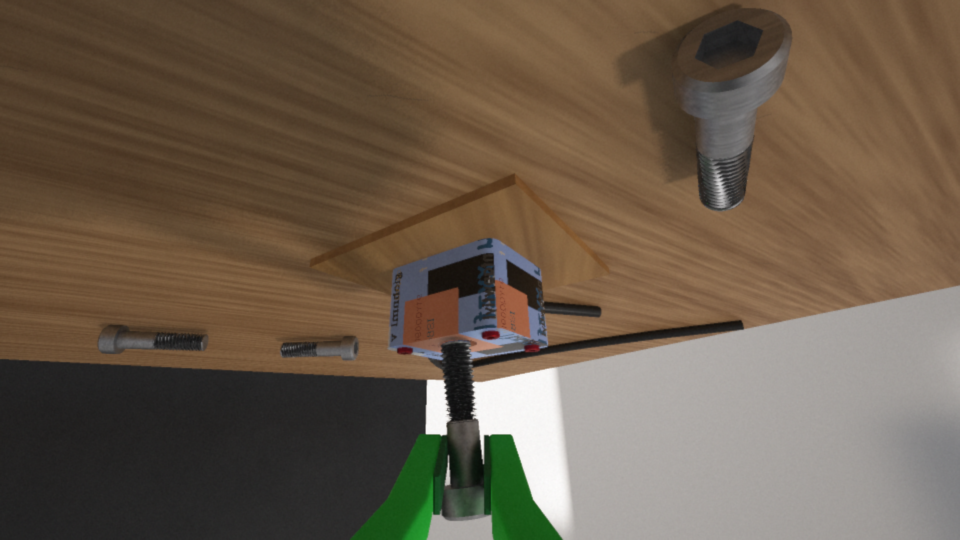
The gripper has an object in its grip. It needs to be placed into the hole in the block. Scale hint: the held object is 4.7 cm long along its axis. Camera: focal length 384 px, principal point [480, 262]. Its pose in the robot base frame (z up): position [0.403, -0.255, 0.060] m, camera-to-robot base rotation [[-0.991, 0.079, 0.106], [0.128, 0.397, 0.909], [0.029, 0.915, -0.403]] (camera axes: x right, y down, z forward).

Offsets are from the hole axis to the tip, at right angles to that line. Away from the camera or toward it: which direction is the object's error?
Toward the camera.
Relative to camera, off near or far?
Near
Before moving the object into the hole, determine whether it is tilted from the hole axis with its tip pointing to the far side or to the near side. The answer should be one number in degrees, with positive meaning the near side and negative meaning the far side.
-1
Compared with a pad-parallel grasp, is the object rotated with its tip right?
No
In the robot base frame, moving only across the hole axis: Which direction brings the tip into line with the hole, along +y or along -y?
+y
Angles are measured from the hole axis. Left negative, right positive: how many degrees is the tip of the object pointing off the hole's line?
-5°
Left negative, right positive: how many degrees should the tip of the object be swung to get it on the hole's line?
5°
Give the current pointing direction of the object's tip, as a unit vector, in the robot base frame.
[0.08, -0.01, -1.00]
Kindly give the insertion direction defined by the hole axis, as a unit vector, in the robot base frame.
[0.00, 0.00, -1.00]
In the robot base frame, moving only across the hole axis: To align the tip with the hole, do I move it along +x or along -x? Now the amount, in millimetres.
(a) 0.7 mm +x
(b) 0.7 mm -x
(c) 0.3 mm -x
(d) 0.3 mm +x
a
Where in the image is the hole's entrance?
[457, 344]
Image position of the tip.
[455, 343]
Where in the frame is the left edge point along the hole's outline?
[441, 344]
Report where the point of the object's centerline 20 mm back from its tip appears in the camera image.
[461, 410]
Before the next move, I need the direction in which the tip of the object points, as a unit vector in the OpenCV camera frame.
[-0.11, -0.91, 0.41]
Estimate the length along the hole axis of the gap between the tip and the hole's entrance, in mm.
1.4
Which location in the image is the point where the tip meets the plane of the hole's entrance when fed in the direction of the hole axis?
[455, 339]
